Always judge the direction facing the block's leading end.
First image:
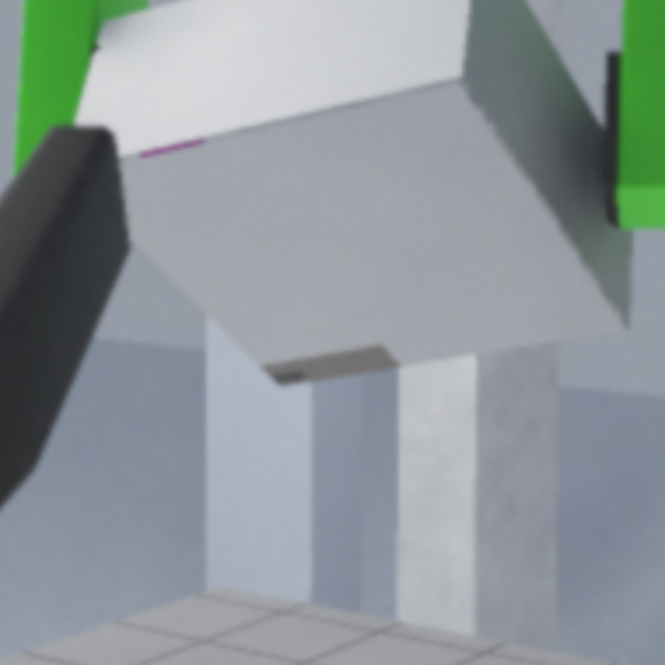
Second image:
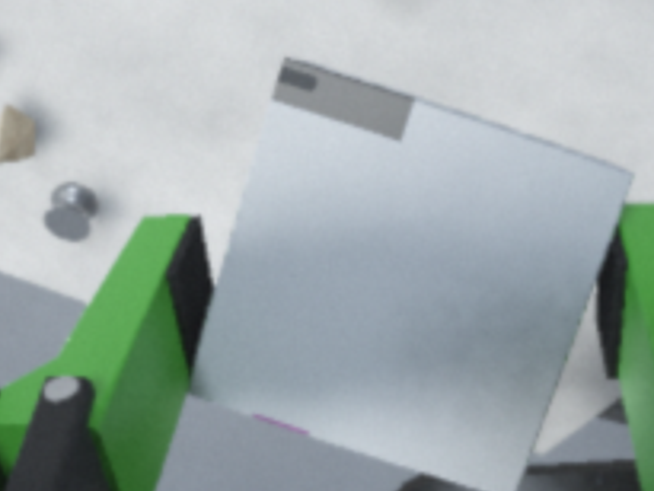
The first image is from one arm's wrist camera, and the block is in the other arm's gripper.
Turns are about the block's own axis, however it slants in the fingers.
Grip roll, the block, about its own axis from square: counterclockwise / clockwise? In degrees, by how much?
Counterclockwise, 20 degrees
